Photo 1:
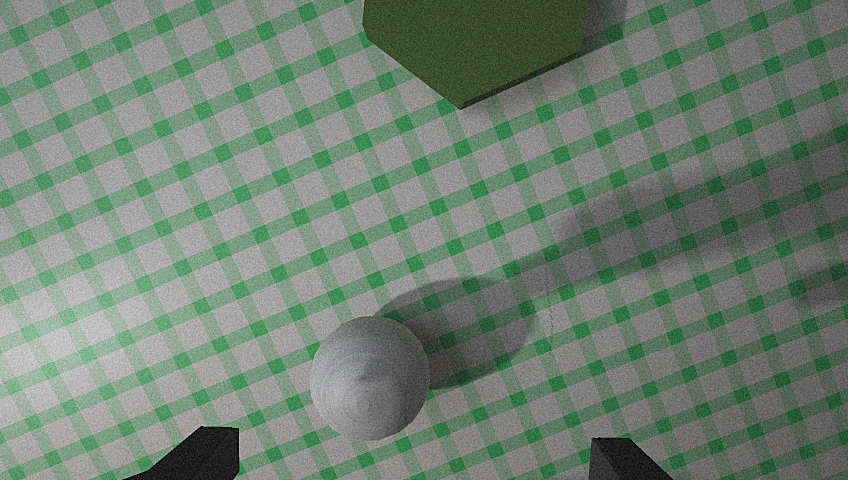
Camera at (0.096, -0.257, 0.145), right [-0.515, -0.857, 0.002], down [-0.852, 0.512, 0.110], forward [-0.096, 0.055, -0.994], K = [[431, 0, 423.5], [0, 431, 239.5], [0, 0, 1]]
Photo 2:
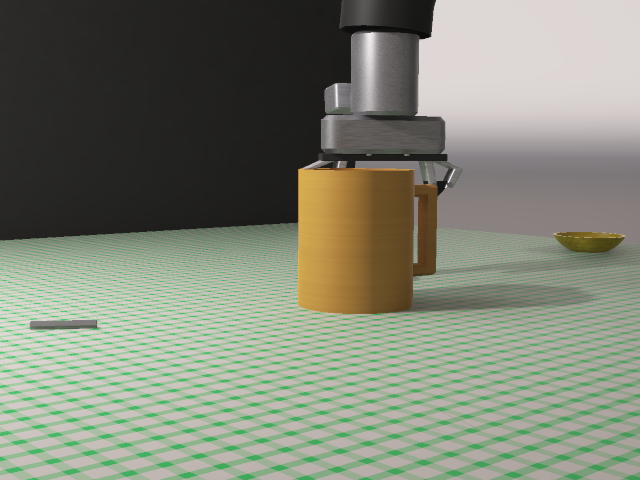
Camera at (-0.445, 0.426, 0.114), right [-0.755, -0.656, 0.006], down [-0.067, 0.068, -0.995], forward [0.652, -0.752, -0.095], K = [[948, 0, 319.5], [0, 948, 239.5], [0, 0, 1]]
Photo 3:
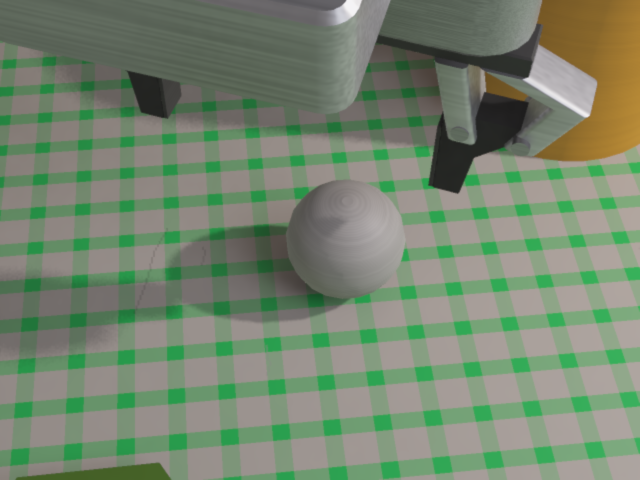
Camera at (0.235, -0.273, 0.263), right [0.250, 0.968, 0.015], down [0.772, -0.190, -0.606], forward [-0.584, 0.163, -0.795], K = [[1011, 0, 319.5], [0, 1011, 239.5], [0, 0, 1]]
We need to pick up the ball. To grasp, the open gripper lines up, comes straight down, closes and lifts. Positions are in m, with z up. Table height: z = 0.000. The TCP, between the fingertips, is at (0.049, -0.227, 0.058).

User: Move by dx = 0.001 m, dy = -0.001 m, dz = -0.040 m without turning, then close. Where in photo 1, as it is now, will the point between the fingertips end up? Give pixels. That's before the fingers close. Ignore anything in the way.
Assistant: (419, 371)

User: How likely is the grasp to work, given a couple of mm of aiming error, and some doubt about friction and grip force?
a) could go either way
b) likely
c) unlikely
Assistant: b
